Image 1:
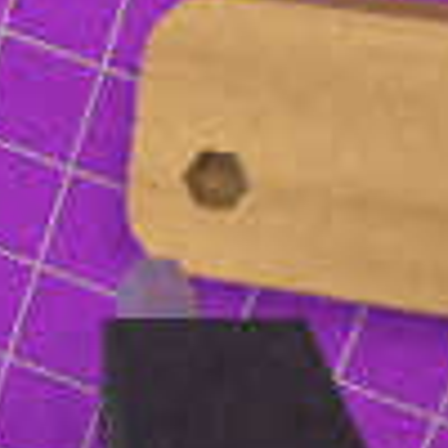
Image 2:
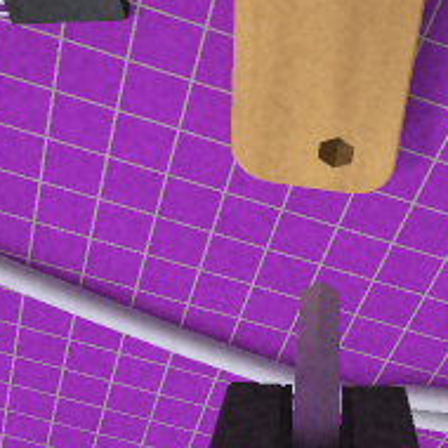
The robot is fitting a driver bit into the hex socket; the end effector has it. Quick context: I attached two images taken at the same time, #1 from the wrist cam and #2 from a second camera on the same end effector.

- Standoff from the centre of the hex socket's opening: 40.3 mm
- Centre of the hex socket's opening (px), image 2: (335, 152)
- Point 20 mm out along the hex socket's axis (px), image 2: (325, 219)

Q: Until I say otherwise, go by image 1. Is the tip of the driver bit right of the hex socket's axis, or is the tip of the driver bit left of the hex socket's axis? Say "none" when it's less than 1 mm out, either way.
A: none

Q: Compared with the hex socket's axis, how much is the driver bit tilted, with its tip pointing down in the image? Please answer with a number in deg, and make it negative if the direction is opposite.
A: -5.1
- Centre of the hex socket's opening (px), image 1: (216, 180)
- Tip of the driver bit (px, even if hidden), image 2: (319, 299)

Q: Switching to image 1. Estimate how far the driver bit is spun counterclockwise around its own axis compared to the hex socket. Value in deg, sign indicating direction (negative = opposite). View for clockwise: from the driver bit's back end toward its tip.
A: +4.4

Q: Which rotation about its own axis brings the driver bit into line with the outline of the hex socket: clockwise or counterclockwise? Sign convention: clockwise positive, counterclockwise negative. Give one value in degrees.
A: +4.4
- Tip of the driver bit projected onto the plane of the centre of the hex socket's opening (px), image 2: (341, 152)
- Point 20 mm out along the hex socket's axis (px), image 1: (187, 223)
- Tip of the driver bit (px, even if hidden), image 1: (154, 287)
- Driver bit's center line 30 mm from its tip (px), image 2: (316, 410)
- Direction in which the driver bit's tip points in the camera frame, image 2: [-0.02, -0.49, 0.87]
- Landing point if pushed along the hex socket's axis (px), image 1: (217, 190)
